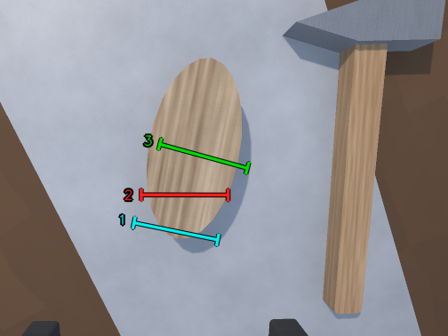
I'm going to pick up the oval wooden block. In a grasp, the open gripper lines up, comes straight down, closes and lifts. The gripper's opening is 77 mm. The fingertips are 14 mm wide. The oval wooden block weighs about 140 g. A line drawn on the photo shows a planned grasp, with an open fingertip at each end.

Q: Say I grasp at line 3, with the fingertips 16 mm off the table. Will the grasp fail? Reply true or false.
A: true
